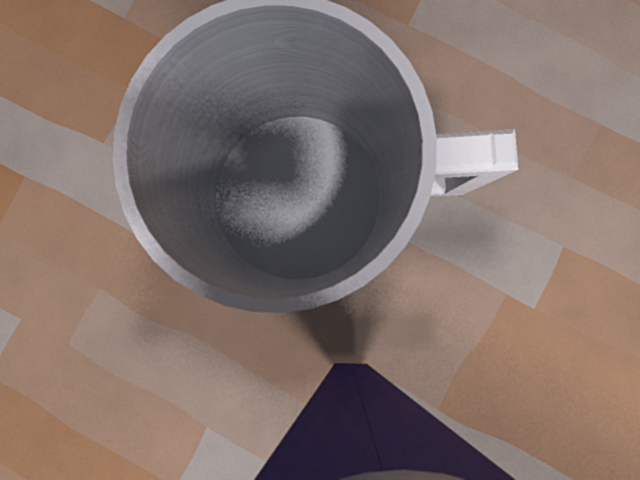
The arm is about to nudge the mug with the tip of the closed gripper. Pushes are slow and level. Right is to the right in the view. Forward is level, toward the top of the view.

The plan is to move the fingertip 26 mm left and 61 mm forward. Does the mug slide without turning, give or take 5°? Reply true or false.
false

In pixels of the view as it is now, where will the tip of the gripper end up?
(290, 231)

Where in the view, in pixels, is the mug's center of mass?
(306, 184)

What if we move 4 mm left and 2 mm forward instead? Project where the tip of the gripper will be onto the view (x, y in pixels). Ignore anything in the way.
(340, 370)

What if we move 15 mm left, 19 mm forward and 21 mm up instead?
(312, 341)

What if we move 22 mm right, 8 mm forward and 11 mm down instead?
(396, 348)

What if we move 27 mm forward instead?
(350, 310)
